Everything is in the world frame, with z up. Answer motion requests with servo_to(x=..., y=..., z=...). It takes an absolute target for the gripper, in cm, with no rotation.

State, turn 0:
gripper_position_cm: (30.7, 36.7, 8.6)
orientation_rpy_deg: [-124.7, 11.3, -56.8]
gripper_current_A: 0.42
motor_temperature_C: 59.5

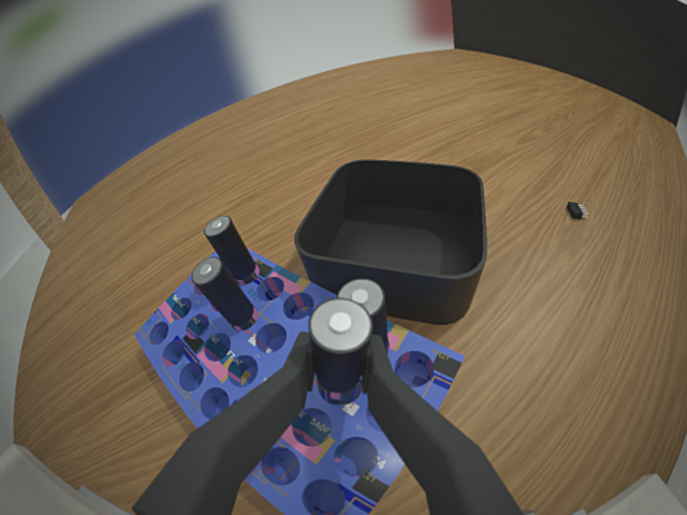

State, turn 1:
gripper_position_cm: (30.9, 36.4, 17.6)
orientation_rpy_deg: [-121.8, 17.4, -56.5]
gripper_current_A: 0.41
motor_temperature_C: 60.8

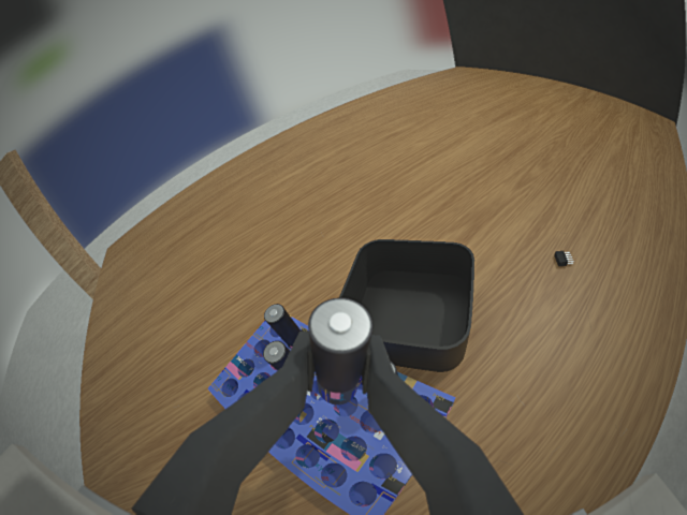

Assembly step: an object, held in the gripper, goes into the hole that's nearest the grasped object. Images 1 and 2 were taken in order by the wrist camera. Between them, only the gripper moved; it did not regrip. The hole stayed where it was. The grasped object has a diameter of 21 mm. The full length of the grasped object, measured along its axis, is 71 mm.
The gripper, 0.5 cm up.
servo_to(x=30.9, y=36.4, z=18.1)

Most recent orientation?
[-121.8, 17.4, -56.5]
